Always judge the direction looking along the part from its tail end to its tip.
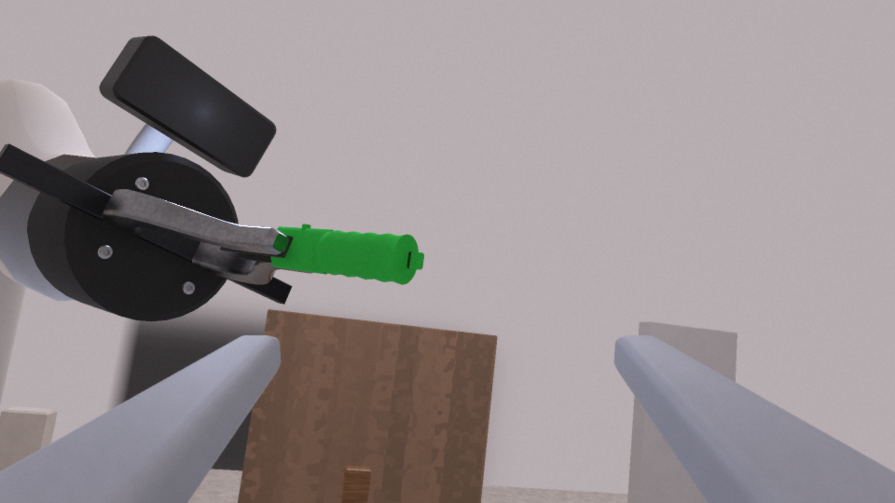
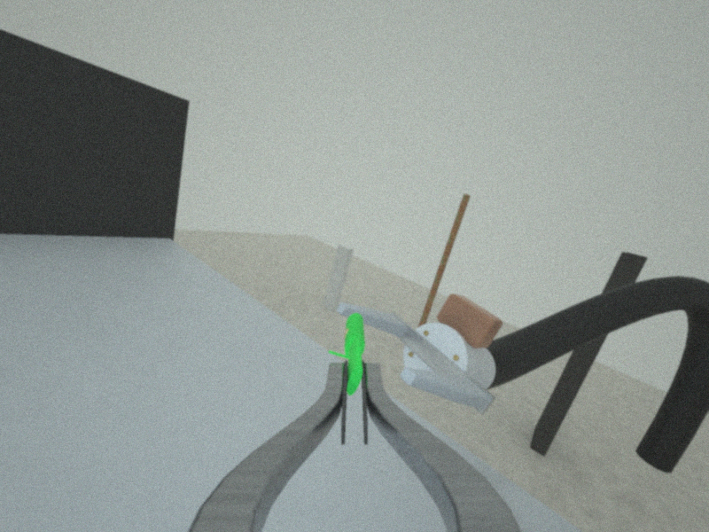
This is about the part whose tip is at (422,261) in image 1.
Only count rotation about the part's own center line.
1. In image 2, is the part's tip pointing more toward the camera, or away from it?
away
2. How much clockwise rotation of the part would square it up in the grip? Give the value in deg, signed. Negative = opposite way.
-18
